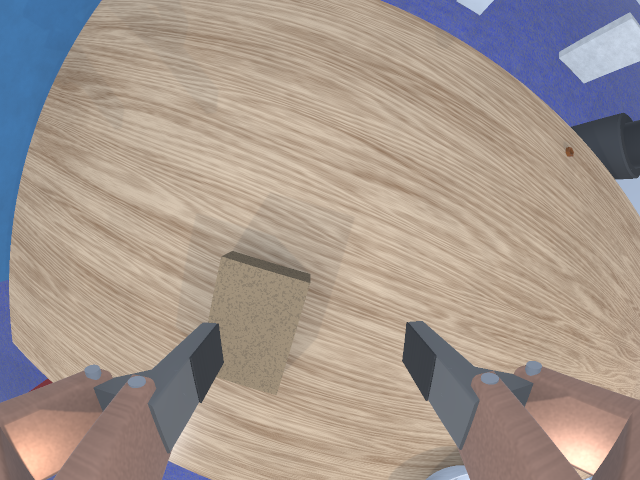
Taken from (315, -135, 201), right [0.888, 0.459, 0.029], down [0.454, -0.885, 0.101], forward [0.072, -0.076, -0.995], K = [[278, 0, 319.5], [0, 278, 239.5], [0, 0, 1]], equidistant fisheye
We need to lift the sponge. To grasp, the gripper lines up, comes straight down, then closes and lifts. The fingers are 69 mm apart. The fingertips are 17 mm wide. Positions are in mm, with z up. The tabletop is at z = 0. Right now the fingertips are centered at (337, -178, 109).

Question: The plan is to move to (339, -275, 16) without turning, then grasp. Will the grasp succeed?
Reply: No

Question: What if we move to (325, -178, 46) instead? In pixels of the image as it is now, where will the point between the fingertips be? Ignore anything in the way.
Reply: (293, 286)

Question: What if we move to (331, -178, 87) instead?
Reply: (300, 318)

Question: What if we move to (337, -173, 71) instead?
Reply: (316, 303)

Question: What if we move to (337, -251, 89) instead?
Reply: (251, 429)
